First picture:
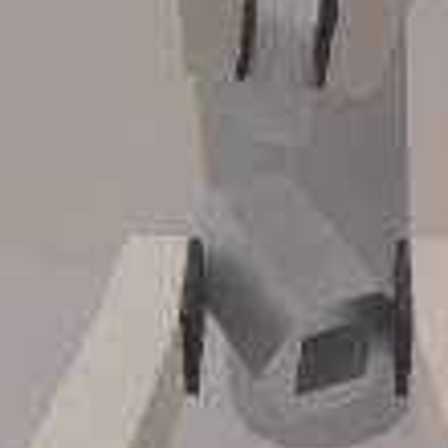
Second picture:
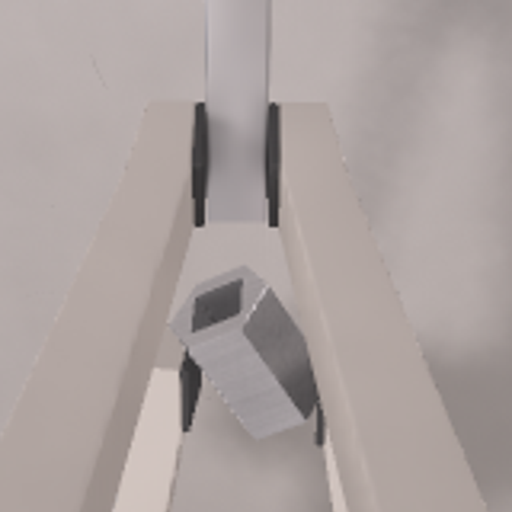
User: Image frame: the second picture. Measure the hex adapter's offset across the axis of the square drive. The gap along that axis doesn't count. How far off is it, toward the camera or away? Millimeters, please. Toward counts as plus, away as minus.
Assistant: -3.5 mm

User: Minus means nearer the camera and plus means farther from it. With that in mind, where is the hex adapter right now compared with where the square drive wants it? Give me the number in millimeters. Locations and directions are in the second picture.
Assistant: +3.5 mm

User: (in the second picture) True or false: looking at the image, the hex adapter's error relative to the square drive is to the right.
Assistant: False

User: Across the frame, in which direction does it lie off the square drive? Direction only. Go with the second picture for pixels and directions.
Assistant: left

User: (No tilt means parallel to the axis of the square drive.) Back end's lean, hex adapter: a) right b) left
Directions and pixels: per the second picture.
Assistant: a

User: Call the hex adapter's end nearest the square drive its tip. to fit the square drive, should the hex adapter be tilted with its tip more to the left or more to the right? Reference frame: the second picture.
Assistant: right

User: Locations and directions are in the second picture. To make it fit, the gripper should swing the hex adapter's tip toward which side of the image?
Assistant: Right
